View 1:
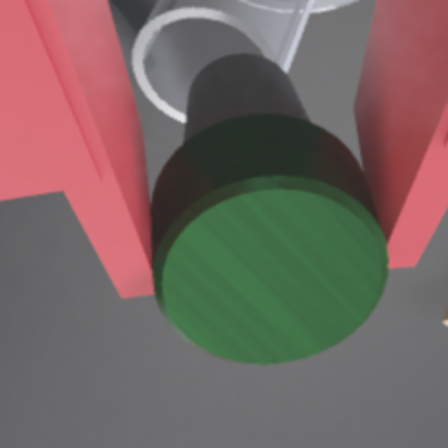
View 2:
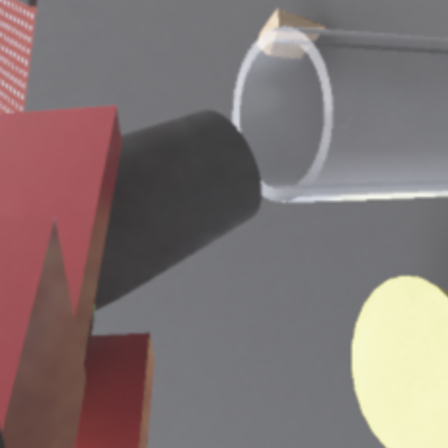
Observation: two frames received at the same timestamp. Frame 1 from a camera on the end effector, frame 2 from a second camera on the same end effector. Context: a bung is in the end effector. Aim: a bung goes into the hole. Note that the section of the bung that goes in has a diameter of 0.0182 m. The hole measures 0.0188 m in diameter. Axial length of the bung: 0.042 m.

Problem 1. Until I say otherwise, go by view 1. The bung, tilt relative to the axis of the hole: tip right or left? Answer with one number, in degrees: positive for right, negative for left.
-14
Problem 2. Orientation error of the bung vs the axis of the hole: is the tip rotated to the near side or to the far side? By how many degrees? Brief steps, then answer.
Tip at (241, 100)
30 mm back along its center line: (262, 220)
If it were straight, that would be at (182, 249)
The difference has a component of 45.8 px to the near side
At about 5.86 px/mm, that's 45.8 / 5.86 = 7.8 mm
Its rear end leans asin(7.8 / 30) = 15° that way, so its tip points to the far side
So: far side, 15 deg
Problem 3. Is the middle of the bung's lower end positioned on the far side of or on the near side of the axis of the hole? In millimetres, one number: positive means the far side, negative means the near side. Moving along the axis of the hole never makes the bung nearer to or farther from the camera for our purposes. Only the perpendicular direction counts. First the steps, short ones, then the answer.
View 1: tip at (241, 100), hole at (205, 71)
View 2: tip at (224, 165), hole at (279, 114)
Let g be the gap along the axis, d the offset away from view 1's camera, and s the offset to the right in view 1
s ≈ 6.2 mm
In view 1 it looks 1.8 mm out along the axis: 0.63 g + 0.78 d - 0.02 s = 1.8
In view 2 it looks 6.5 mm across the axis (down is positive): -0.68 d + 0.73 s = 6.5
Solving: g = 6.6 mm, d = -2.9 mm
So: -2.9
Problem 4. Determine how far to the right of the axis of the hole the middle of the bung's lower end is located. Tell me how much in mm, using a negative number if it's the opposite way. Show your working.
Tip at (241, 100), hole at (205, 71)
Gap along the axis ≈ 6.7 mm
Pushed straight in, it lands at (252, 73)
Its miss has a component of 43.5 px right
Scale that way ≈ 7.03 px/mm
Offset = 43.5 / 7.03 = 6.2 mm
So: +6.2
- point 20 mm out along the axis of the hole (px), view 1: (166, 157)
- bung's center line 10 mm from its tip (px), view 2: (157, 195)
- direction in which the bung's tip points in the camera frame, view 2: [0.79, -0.30, 0.54]
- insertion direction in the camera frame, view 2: [0.85, 0.05, 0.53]
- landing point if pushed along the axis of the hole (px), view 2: (269, 165)
